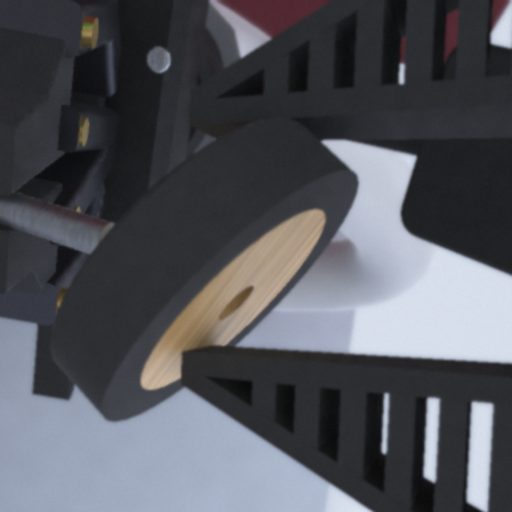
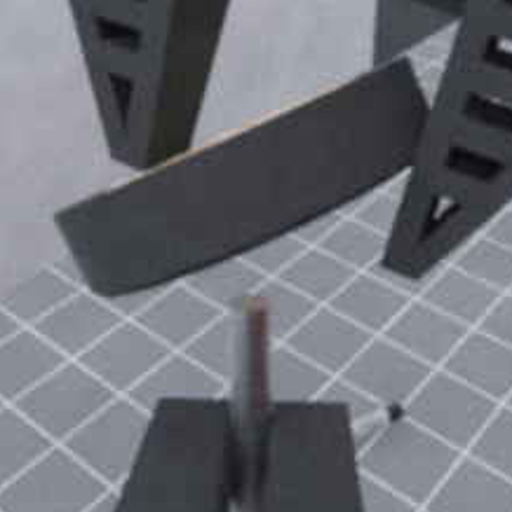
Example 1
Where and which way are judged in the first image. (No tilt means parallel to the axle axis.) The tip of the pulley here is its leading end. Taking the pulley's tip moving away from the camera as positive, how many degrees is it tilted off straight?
-3°
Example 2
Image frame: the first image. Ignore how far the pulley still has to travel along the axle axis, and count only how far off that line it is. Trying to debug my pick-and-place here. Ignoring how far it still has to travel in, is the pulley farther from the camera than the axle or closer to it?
Closer
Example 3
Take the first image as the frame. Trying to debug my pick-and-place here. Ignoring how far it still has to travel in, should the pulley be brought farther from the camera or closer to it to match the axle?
Farther
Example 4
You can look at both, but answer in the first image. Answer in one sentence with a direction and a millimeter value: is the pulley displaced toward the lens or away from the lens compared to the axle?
It is displaced 1.0 mm toward the lens.
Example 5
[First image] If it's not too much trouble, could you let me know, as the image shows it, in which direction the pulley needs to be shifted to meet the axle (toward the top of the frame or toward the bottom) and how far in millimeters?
Toward the bottom of the frame, 2.0 mm
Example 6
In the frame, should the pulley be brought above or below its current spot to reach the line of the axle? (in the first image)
Below
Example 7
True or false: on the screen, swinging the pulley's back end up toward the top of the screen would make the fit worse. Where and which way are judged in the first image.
False
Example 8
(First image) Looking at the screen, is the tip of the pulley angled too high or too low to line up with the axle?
Too high
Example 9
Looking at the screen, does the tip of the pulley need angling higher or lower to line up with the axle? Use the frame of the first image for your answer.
Lower
